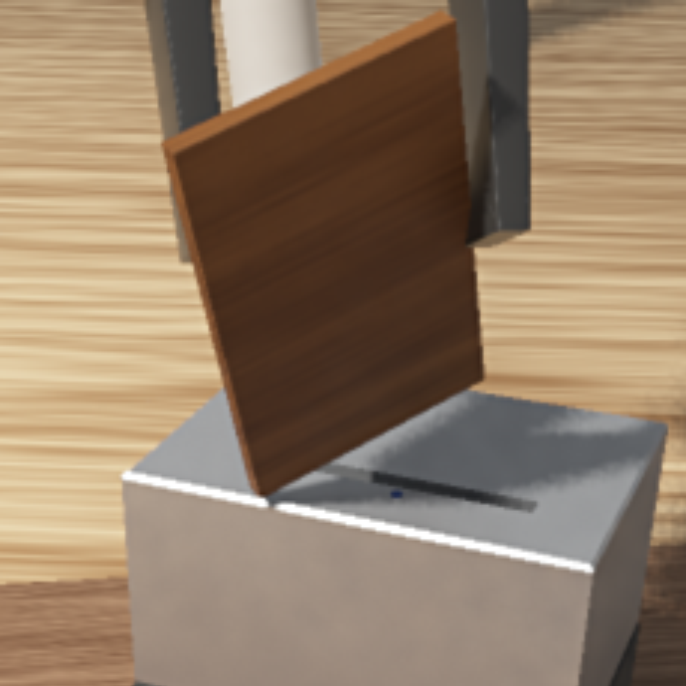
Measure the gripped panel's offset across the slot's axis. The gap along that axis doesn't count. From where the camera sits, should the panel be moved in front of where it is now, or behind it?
in front
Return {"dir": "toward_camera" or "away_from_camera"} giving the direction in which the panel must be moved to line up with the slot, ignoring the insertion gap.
{"dir": "toward_camera"}
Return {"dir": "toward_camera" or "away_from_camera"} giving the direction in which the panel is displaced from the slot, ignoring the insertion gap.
{"dir": "away_from_camera"}
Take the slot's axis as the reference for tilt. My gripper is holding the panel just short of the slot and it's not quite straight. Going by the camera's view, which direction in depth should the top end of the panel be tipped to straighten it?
Away from the camera
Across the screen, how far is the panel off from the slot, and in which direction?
6.4 mm to the left
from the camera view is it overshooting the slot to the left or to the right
to the left
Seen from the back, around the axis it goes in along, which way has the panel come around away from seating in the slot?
Counterclockwise
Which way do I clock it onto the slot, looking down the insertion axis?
Clockwise
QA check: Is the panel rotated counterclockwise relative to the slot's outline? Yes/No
Yes
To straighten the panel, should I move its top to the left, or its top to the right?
Top to the right
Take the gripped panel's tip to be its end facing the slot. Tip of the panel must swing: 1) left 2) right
1
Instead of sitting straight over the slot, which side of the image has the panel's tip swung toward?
Right
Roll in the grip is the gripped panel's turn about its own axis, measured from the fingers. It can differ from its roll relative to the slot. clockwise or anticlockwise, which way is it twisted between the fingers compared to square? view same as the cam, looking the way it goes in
anticlockwise
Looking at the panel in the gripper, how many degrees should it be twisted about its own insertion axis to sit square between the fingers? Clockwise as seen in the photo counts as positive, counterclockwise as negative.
18.0°
